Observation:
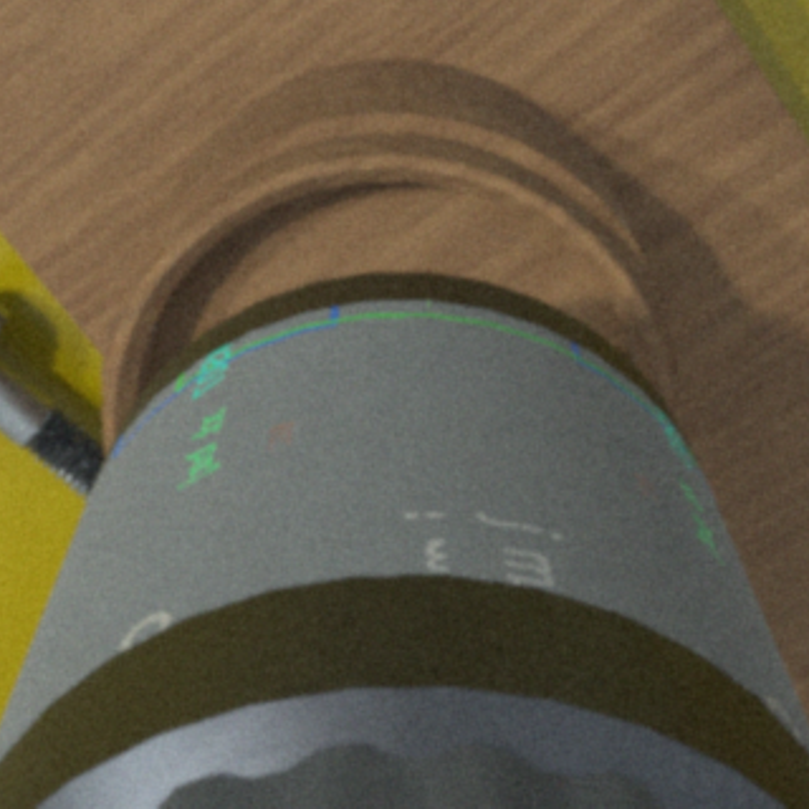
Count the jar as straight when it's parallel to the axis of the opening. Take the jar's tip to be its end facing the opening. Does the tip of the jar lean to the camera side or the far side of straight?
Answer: It leans to the camera side, by 2.0°.

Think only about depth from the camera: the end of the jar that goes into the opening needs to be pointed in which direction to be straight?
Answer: Away from the camera

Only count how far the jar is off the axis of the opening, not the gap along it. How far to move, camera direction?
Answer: 4.9 mm away from the camera.

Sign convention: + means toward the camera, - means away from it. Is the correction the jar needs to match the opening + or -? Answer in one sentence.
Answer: The correction is -.

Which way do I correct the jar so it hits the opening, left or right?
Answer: left

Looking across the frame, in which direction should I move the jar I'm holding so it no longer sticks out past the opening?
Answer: To the left.

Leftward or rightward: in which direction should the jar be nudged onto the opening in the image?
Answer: Leftward
